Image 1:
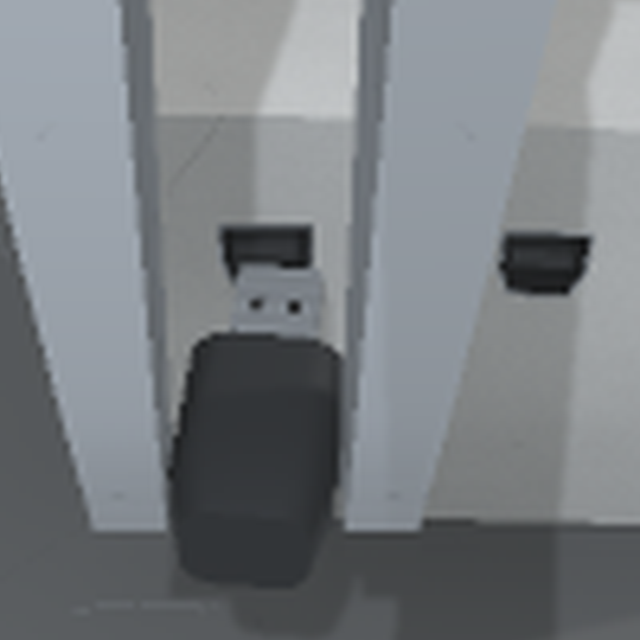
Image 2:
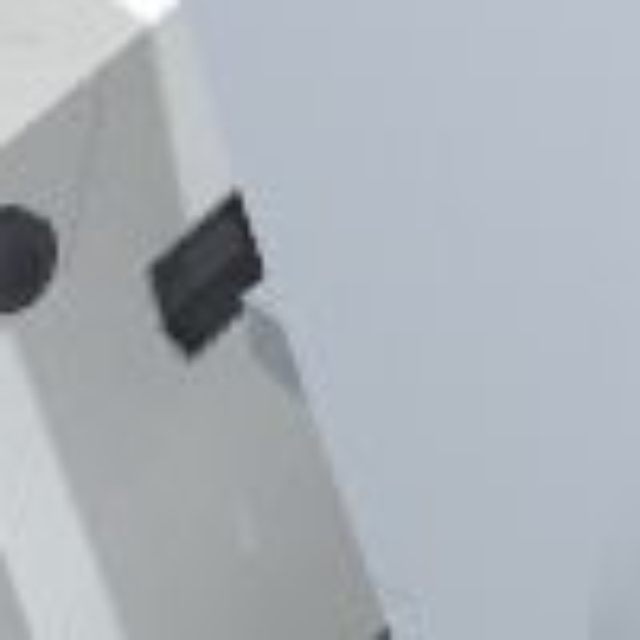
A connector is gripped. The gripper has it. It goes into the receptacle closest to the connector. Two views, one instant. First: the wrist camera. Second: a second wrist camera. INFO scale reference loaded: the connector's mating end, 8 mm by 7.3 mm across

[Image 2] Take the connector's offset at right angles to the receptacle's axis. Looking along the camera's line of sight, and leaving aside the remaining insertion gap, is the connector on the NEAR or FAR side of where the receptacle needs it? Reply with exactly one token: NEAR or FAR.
FAR
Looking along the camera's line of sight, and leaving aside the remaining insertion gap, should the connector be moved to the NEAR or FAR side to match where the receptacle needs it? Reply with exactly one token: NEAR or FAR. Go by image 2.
NEAR
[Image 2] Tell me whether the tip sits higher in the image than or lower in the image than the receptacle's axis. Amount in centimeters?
Higher, 0.08 cm
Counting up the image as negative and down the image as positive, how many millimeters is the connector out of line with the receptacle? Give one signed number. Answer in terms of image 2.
-0.8 mm
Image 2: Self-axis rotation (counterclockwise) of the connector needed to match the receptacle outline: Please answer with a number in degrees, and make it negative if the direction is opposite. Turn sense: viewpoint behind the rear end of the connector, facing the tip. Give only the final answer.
+1
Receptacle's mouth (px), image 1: [266, 256]
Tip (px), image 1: [281, 293]
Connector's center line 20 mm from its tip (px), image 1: [259, 441]
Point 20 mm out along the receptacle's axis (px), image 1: [262, 398]
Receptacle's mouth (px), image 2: [213, 275]
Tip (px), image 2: [298, 304]
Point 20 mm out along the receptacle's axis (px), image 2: [499, 431]
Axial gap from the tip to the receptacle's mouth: 0.47 cm
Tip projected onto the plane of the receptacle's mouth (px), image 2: [234, 269]
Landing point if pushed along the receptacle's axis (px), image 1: [281, 262]
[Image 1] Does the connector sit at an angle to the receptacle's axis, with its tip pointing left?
No
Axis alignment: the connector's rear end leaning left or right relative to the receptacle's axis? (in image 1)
Left
